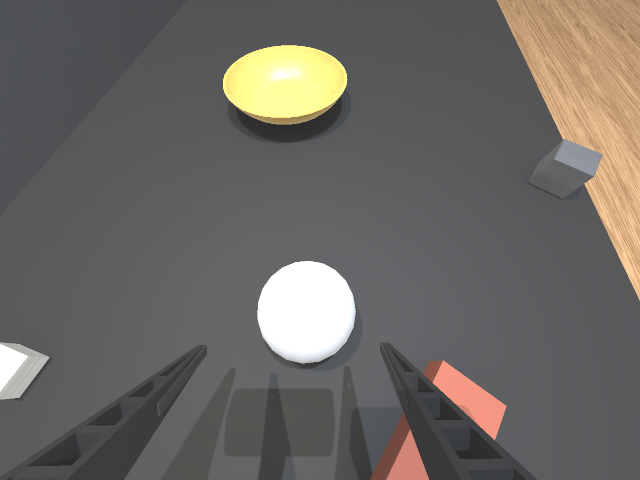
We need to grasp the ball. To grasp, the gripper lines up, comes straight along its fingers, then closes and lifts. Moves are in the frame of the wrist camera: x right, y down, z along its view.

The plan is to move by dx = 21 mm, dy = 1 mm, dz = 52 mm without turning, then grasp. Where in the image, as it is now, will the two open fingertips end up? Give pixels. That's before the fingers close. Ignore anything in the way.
(274, 315) and (391, 313)

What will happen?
A finger hits the ball on the way in.
